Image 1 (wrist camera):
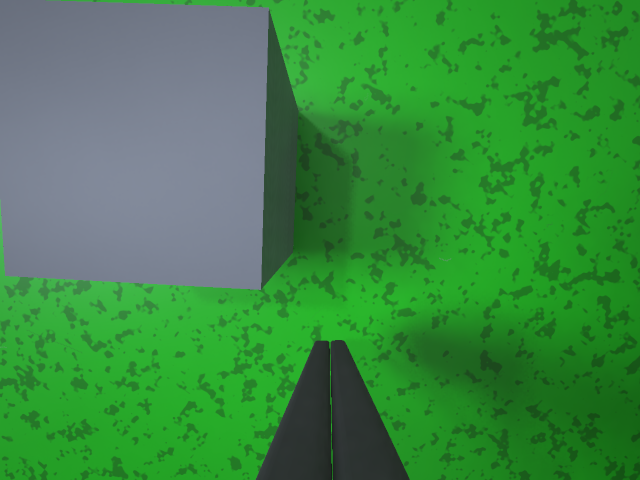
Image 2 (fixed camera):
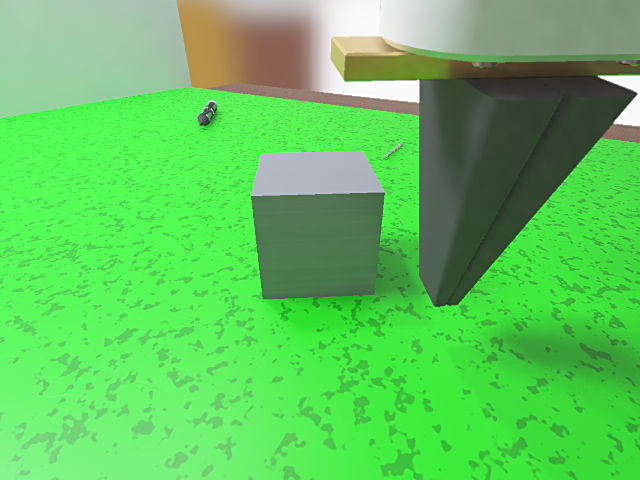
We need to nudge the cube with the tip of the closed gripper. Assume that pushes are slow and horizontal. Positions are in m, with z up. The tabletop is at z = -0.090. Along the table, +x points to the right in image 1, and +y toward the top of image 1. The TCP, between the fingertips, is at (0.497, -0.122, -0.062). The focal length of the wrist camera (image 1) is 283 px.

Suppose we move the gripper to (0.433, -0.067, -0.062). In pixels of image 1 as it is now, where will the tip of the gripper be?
(134, 196)

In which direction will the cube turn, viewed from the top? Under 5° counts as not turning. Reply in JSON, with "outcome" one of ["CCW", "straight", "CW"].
{"outcome": "CW"}
